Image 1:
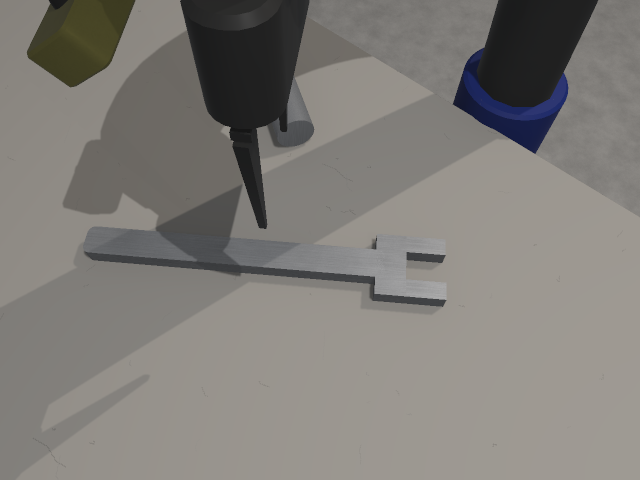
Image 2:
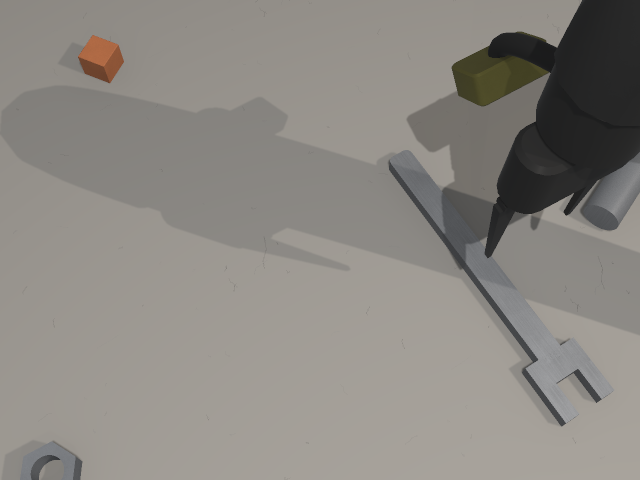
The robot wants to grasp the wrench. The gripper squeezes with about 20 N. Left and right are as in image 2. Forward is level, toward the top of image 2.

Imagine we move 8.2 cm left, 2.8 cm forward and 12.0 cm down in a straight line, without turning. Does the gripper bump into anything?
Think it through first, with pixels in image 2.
Path of the gripper's tip: (527, 234) to (395, 262)
Height above the table: 10.8 cm to -1.2 cm
After 11.8 cm, a finger hits the wrench at (450, 238).
Answer: Yes
